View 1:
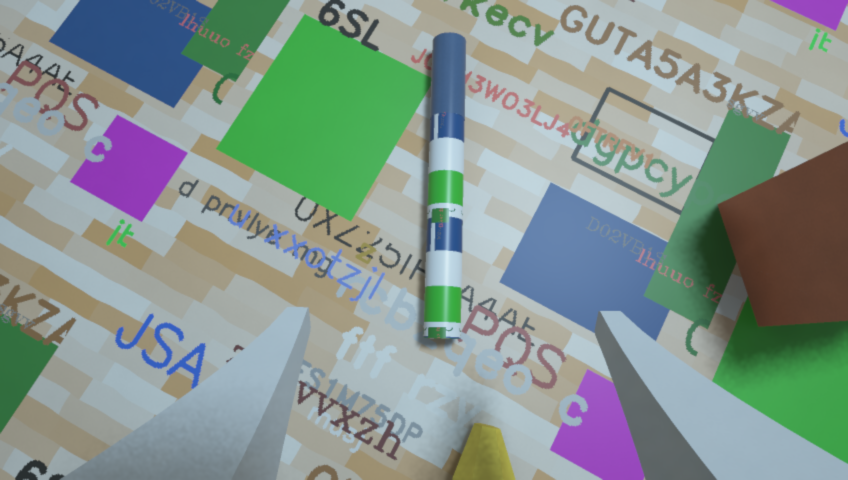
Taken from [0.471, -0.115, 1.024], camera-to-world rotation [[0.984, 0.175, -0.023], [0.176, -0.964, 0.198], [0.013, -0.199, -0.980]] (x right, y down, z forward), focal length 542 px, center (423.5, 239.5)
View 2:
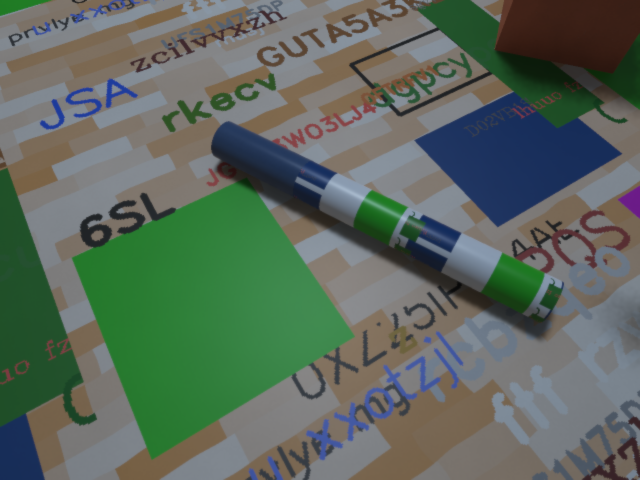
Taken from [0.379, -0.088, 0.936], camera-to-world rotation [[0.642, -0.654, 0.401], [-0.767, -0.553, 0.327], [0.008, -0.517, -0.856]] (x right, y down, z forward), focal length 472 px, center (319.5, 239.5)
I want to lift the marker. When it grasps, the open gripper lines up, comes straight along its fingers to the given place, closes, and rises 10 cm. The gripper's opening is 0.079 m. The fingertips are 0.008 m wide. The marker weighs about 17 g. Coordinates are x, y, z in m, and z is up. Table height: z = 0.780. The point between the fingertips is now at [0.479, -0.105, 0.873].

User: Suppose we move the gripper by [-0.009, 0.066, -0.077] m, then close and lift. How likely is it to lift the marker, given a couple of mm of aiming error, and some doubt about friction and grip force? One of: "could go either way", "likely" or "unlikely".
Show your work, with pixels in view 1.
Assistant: Open fingertips: [355, 174] and [535, 176]
Their height above the table: 0.016 m
Way in: clear.
The fingers overlap it by 0.003 m from their tips.
They meet a corner or a slope.
That's too steep for friction to hold.
Answer: unlikely
